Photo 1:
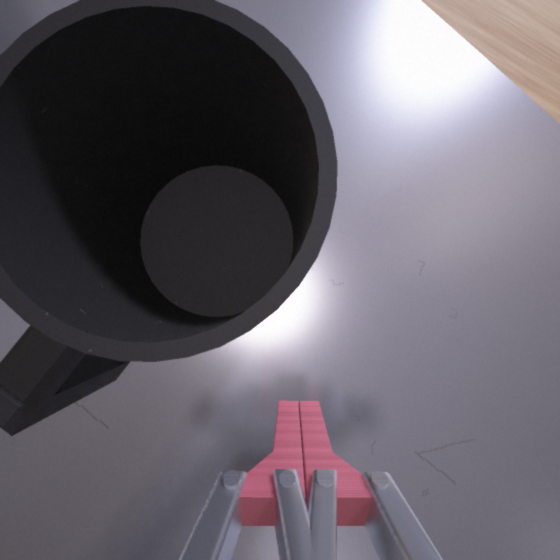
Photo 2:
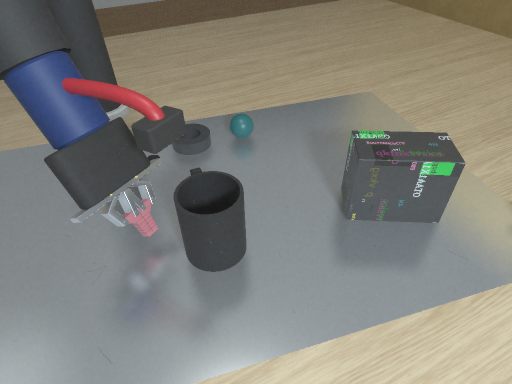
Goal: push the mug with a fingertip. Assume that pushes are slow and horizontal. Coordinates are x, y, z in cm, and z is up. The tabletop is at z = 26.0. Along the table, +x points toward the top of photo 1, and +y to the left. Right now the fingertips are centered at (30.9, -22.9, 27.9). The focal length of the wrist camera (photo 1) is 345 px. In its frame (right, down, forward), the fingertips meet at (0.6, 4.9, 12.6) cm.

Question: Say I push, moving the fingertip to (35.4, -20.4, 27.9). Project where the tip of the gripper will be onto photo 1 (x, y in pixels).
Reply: (230, 292)

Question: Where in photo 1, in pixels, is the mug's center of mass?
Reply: (189, 239)

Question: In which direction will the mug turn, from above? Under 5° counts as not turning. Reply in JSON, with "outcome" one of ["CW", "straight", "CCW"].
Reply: {"outcome": "straight"}

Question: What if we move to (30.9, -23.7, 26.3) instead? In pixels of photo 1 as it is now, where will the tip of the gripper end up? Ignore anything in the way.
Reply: (312, 401)

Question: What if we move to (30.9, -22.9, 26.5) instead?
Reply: (295, 402)

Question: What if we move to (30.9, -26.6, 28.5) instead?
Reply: (404, 419)
